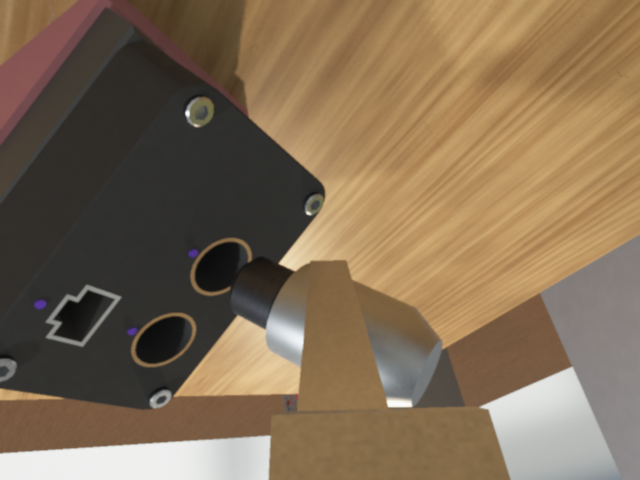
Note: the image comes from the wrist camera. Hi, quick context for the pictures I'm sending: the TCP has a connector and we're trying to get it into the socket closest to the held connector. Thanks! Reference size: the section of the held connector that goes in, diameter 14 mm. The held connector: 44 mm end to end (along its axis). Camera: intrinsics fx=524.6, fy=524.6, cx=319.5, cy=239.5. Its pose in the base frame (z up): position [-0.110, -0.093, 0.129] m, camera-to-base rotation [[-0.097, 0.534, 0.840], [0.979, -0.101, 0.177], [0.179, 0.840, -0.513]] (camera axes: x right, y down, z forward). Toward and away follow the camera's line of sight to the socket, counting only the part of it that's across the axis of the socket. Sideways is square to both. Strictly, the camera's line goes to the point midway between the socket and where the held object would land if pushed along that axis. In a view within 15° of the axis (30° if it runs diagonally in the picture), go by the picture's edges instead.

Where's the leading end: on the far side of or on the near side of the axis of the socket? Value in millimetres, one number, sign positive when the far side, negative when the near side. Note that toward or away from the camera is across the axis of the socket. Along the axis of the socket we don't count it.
-3.8

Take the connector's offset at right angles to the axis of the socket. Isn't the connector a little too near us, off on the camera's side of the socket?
Yes

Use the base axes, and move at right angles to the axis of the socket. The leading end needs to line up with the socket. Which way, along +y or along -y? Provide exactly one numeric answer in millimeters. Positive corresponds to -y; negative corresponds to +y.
-0.3

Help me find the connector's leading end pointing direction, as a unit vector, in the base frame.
[0.25, -0.71, -0.66]

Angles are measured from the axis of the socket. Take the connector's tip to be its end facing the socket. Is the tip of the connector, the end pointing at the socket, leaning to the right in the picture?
No

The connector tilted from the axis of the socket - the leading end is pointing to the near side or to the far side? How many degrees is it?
9° to the near side

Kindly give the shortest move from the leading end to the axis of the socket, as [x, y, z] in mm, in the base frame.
[3.8, 0.3, 1.3]

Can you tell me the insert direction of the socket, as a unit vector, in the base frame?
[0.32, -0.42, -0.85]

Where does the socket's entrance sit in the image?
(222, 267)

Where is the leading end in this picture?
(244, 282)

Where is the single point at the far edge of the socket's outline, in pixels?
(235, 282)

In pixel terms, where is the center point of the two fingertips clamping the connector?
(327, 307)

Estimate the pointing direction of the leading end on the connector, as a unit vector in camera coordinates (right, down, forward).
[-0.83, -0.35, 0.43]

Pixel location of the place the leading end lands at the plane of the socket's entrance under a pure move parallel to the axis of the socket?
(219, 254)

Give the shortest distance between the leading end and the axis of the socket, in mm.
4.0
